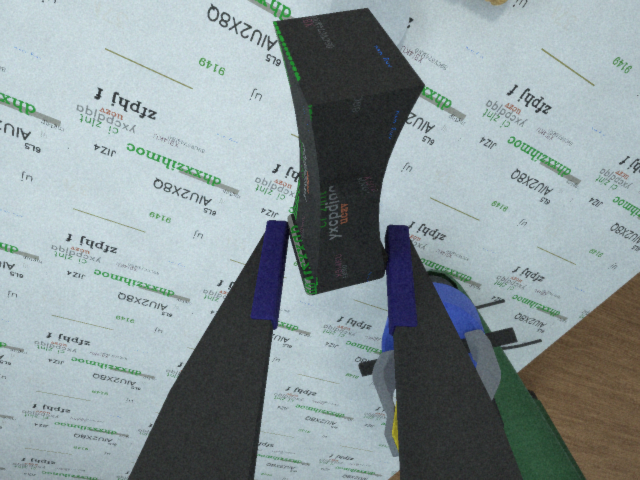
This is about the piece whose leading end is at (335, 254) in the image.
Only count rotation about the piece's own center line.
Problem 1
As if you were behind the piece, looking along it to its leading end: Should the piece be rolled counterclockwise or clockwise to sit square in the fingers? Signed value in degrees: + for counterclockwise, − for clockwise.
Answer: -19

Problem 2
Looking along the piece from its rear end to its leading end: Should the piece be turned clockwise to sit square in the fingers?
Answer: yes

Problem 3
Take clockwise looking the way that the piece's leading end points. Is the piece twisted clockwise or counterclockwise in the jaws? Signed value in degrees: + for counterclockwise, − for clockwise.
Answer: +19
